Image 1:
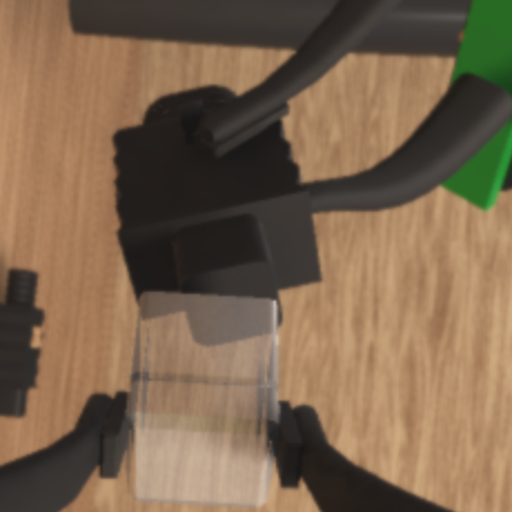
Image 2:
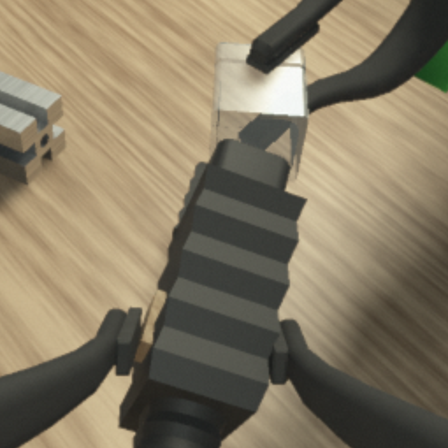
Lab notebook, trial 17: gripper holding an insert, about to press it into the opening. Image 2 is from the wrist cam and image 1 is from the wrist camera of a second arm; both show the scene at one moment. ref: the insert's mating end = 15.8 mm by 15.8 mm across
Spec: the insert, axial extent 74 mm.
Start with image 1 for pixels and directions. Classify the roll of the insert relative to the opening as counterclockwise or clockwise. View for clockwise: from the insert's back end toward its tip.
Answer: clockwise
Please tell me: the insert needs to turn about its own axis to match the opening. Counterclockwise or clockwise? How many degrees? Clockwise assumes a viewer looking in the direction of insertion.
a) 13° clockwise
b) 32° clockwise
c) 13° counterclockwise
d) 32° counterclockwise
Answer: c
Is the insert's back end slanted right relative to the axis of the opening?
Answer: no
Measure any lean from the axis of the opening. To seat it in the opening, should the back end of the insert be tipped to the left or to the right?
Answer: right
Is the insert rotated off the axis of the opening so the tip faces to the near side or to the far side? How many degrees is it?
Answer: near side, 10°
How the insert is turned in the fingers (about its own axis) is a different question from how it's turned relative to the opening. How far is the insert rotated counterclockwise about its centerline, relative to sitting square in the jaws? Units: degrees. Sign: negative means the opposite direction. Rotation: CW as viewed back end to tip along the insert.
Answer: -13
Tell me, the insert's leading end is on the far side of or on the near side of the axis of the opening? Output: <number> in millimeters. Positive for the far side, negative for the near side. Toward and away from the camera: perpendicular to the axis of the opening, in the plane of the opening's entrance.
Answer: 2
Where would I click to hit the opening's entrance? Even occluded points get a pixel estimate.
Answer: (205, 341)
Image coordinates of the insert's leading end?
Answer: (232, 305)
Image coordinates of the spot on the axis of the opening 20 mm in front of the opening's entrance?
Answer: (210, 253)
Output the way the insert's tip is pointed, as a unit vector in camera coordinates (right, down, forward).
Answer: [0.11, 0.59, -0.80]
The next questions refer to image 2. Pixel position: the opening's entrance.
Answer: (256, 147)
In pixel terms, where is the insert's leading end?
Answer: (247, 167)
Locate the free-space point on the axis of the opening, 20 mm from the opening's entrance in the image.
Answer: (255, 217)
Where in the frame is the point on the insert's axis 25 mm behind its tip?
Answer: (220, 269)
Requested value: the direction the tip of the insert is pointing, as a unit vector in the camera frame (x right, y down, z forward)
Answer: [0.22, -0.85, 0.49]
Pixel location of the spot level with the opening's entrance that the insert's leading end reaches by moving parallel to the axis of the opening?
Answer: (247, 133)
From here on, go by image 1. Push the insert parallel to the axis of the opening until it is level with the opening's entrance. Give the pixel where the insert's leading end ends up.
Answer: (231, 352)
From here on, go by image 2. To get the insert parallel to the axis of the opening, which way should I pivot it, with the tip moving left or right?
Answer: left
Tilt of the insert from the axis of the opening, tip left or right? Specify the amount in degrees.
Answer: right, 11°
